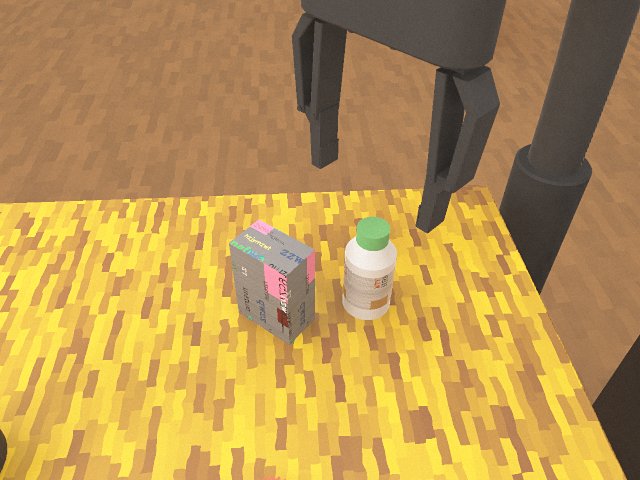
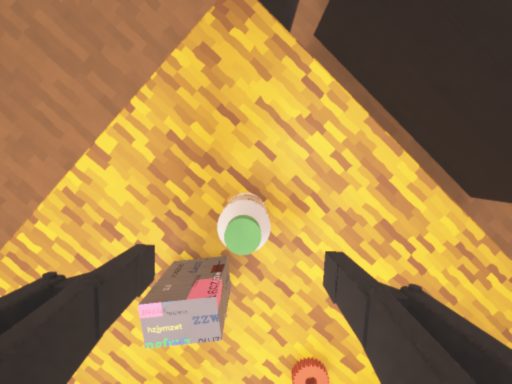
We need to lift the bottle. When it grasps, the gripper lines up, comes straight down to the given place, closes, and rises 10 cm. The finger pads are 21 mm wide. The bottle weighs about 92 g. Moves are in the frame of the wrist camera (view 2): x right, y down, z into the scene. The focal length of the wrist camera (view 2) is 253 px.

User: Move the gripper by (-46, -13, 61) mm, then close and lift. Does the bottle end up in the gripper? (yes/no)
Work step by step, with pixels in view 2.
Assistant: Open fingertips: (128, 225) and (248, 230)
Their height above the table: 75 mm
Way in: a finger hits the bottle at (248, 250).
Answer: no

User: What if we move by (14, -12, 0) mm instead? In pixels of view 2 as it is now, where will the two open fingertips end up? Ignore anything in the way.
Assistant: (179, 241) and (348, 247)

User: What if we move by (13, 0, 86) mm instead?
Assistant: (206, 236) and (312, 240)

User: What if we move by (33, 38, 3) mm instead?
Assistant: (213, 326) and (378, 331)

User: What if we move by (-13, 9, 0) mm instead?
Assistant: (132, 277) and (302, 282)

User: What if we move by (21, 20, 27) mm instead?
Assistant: (201, 280) and (343, 285)

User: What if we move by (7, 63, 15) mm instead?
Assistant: (176, 353) and (329, 358)

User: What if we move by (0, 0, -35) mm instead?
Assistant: (123, 283) and (344, 291)

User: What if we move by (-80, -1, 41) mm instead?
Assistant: (69, 245) and (202, 250)
